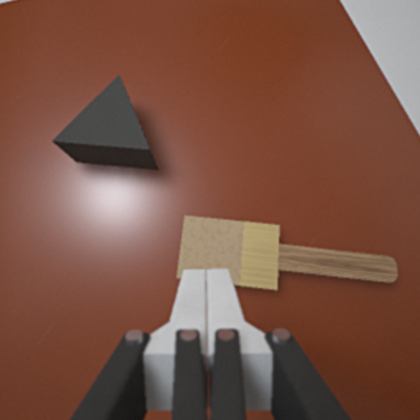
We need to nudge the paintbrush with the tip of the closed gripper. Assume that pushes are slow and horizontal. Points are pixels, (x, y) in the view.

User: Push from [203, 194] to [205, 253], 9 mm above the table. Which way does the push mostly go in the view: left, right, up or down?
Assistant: down

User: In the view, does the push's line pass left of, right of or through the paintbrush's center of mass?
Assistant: Left of it

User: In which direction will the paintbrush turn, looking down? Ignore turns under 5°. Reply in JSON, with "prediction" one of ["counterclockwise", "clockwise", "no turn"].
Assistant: {"prediction": "counterclockwise"}
